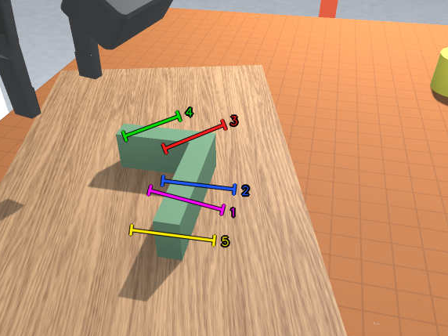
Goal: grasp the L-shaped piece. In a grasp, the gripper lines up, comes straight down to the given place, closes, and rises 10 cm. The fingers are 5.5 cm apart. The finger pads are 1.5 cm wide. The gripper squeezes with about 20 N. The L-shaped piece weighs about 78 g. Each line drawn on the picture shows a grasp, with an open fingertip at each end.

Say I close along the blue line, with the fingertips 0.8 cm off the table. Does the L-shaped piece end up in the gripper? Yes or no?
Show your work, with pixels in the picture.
Open fingertips: [162, 180] and [234, 189]
Way in: clear.
The fingers overlap it by 2.4 cm from their tips.
Width at the pads: 1.6 cm
Once gripped, the pads press on it head-on.
Weight: about 78 g
Center of mass: [176, 173], 1.3 cm horizontally from the middle of where it's gripped
The pads can hold that.
Answer: Yes
